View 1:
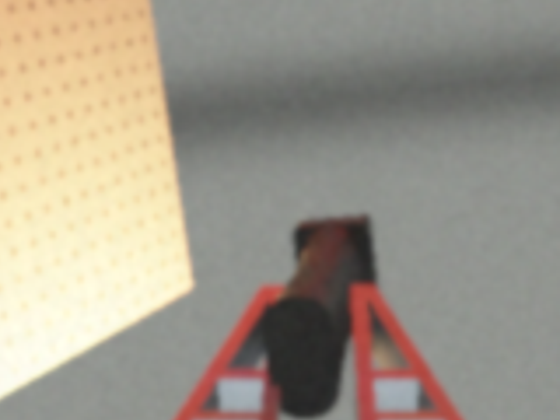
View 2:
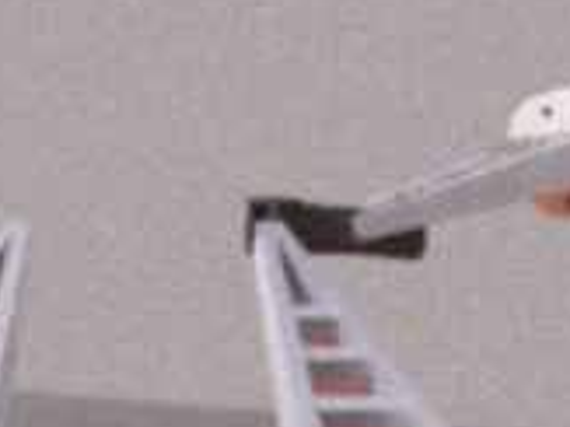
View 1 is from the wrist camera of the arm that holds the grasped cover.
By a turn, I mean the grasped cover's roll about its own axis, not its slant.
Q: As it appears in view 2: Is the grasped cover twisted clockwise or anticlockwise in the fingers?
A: clockwise

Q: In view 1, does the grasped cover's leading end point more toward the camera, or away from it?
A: away

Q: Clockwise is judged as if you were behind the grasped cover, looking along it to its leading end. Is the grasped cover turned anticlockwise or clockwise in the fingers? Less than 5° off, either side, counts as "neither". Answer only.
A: anticlockwise
